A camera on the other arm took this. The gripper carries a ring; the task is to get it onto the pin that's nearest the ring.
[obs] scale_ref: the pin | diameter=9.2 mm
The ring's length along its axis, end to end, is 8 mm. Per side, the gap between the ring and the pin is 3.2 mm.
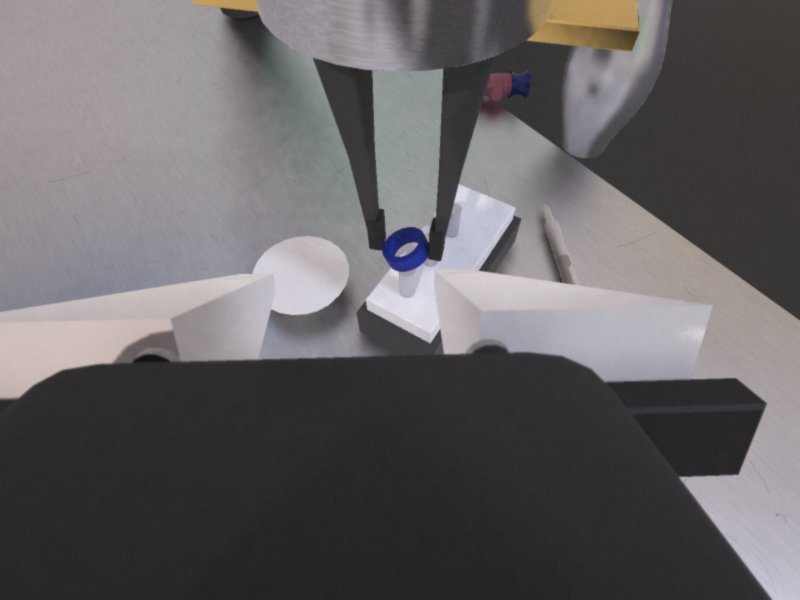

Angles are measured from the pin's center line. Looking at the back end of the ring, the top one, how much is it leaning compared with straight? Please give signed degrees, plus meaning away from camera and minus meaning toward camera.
+4°

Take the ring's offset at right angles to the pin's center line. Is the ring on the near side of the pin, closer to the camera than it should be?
Yes

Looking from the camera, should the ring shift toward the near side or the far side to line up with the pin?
Far side

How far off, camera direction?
4.2 mm too close to the camera.

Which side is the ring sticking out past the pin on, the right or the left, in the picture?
right

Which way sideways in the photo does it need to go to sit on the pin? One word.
left

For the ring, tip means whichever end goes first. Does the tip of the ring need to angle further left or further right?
Further left

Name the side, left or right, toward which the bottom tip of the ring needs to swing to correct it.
left

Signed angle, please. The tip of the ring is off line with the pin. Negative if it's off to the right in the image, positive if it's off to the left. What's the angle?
-21°
